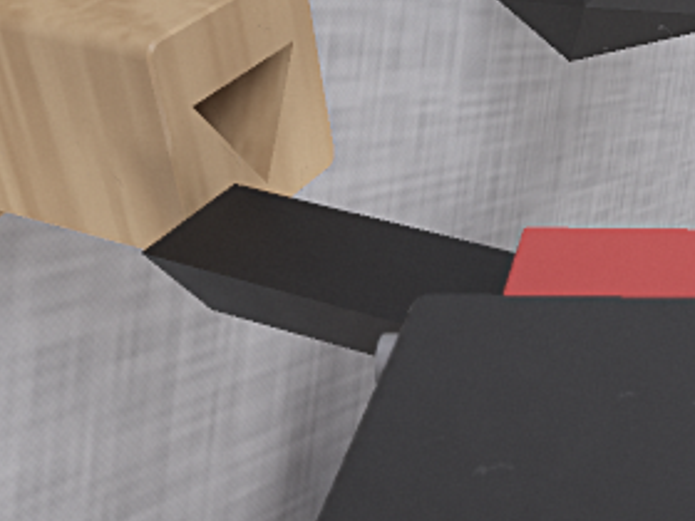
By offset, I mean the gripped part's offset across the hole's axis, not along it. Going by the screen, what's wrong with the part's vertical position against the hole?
It's low
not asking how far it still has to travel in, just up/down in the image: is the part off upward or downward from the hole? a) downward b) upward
a
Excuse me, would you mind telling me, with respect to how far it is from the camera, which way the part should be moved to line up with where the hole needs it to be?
Farther from the camera
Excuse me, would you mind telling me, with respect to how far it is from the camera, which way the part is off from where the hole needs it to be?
Too near the camera
